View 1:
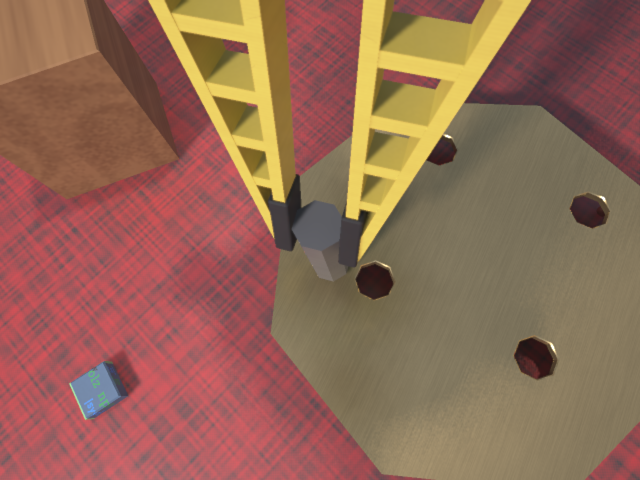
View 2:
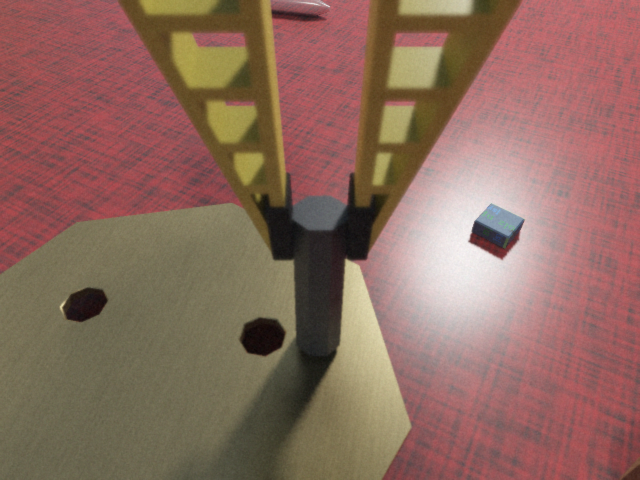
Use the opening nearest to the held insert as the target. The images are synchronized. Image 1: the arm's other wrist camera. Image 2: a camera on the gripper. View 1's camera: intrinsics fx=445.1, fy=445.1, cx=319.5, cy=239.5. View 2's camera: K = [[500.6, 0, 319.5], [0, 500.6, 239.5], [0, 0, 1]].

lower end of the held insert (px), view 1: [330, 262]
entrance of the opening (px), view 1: [374, 280]
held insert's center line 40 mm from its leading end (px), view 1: [321, 234]
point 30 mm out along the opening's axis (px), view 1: [380, 258]
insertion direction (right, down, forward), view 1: [0.06, 0.31, 0.95]
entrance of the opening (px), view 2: [262, 335]
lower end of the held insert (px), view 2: [318, 337]
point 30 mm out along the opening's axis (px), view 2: [253, 274]
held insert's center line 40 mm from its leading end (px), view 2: [319, 242]
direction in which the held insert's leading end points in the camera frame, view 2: [-0.01, 0.74, 0.67]
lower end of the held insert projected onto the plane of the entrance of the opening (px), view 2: [318, 340]
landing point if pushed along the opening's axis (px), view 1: [331, 263]

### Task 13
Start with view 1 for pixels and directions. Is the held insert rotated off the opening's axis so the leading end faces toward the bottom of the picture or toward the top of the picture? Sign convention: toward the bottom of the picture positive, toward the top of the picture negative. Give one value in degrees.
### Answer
-3.7

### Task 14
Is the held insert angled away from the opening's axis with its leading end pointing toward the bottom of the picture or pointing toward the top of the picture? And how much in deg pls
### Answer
up, 3.7°

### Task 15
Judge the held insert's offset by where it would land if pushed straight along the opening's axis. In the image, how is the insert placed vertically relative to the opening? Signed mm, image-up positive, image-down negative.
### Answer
+6.7 mm

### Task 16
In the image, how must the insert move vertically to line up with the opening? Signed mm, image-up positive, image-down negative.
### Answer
-6.7 mm

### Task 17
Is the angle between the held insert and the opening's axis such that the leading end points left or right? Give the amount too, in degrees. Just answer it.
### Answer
right, 1.9°

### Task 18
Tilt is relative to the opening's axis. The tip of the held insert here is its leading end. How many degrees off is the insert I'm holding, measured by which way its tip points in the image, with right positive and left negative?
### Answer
1.9°
